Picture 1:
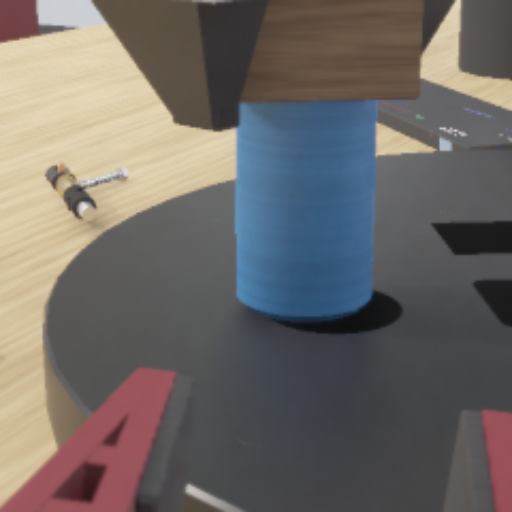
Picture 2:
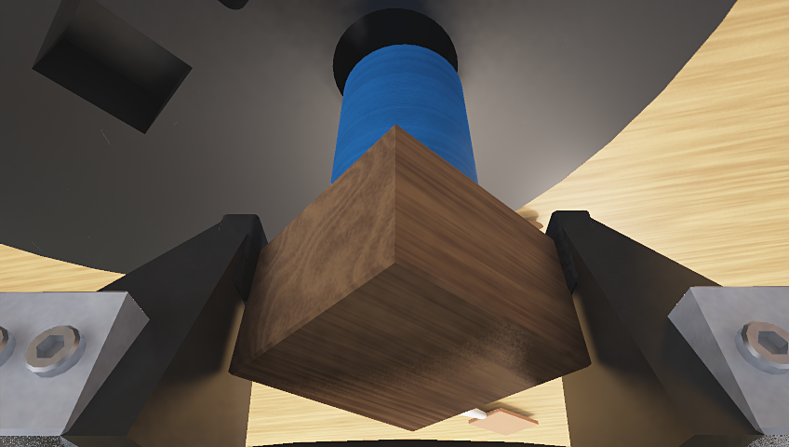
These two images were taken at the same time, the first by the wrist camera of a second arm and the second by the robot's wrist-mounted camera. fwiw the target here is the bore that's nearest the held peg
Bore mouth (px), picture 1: (333, 308)
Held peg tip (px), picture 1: (304, 300)
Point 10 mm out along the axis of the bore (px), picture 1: (334, 265)
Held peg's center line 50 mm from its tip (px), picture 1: (306, 77)
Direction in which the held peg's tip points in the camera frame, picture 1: [-0.02, 0.96, 0.29]
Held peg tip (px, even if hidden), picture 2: (403, 96)
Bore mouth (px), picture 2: (395, 71)
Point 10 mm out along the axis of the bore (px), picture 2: (395, 94)
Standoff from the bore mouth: 0.7 mm
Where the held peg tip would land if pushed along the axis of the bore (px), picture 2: (403, 95)
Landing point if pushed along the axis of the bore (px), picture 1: (304, 303)
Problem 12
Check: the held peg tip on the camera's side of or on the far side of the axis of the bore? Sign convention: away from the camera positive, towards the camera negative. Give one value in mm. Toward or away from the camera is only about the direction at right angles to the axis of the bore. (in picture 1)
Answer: 2.5
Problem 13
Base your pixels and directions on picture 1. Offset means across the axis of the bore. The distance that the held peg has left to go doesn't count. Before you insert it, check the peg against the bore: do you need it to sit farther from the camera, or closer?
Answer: Closer
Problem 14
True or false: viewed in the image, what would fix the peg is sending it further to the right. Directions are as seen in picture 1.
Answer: True
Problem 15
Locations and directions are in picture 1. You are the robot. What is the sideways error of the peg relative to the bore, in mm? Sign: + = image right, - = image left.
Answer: -6.5 mm
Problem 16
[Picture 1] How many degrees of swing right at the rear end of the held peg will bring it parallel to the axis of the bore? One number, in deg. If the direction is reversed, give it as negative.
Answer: 0
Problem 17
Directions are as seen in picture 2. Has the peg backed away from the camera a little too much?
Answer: Yes
